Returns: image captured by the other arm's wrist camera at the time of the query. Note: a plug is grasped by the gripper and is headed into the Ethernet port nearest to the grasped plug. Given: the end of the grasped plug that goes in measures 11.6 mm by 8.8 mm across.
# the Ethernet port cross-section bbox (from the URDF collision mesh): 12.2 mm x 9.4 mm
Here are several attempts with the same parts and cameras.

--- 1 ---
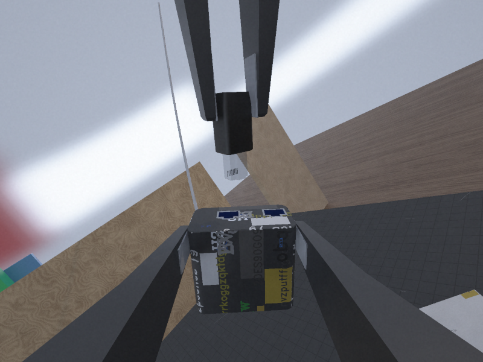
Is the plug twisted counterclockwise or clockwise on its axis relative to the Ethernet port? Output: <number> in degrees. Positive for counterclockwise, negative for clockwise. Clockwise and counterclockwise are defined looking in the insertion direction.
36

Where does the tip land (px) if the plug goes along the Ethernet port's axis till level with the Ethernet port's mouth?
(238, 217)

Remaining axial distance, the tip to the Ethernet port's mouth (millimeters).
25.1 mm

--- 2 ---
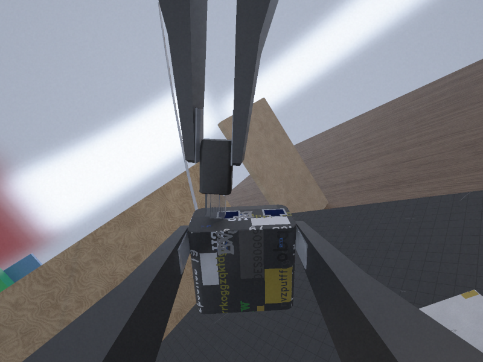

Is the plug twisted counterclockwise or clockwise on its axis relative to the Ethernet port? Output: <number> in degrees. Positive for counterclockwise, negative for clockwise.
-4

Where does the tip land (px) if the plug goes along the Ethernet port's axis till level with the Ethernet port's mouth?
(215, 217)

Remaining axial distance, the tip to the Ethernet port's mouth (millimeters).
1.7 mm

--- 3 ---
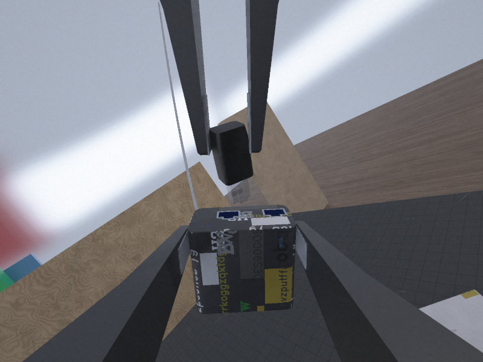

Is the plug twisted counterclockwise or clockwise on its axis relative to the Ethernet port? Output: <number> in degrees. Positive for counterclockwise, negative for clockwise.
26

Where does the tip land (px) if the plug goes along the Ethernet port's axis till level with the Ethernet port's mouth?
(240, 213)

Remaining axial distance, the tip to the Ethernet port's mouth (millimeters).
10.4 mm

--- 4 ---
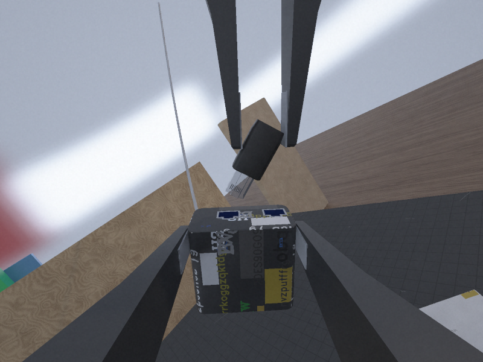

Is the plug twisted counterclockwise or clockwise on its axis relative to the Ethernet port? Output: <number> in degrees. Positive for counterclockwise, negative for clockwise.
-2

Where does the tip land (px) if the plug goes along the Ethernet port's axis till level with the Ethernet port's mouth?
(235, 213)

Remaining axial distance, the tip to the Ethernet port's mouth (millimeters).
13.3 mm

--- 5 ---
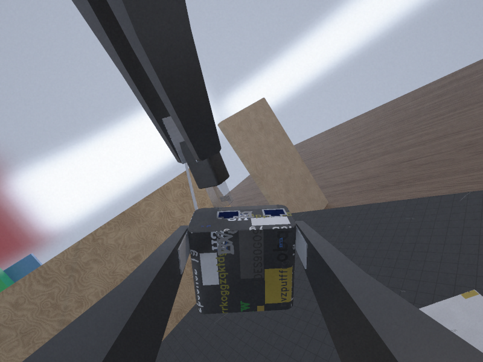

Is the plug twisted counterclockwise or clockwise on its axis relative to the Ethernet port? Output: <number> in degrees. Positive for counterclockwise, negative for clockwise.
-31

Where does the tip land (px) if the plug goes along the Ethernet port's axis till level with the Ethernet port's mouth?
(224, 212)

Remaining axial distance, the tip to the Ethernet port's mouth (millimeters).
5.3 mm

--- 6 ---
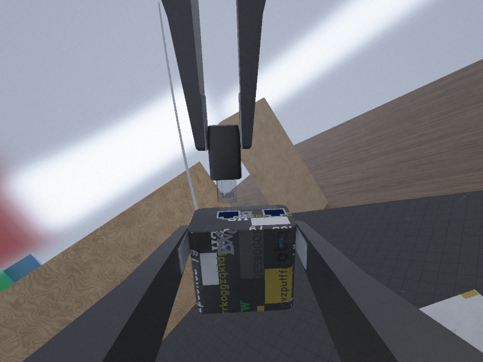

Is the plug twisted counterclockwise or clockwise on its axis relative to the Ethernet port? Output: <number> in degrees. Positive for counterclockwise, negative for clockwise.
0

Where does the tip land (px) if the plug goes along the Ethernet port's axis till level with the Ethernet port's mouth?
(228, 214)

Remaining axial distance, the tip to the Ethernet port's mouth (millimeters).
9.1 mm

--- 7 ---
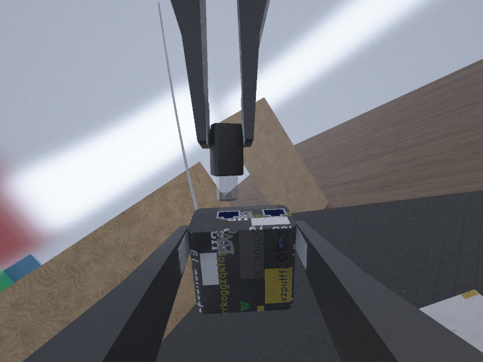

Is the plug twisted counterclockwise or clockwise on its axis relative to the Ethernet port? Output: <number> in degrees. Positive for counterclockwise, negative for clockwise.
20

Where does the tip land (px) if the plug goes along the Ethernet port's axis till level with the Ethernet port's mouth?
(228, 214)

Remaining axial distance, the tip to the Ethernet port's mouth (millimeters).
9.7 mm

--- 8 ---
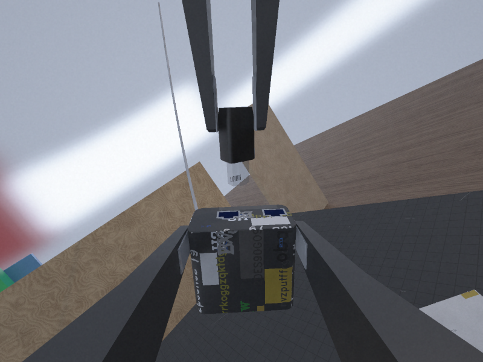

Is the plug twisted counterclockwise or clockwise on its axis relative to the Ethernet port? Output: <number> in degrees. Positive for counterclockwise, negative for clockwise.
31

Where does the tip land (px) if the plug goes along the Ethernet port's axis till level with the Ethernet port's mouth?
(239, 210)

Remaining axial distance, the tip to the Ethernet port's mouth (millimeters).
18.3 mm
